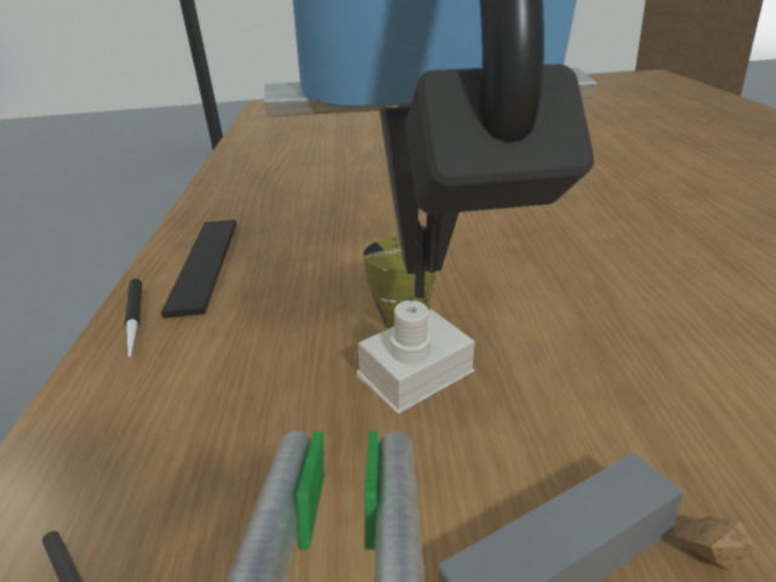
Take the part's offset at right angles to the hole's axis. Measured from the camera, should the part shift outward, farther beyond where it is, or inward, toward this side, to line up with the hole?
Inward
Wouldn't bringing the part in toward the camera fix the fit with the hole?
Yes
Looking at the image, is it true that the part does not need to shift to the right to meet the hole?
Yes
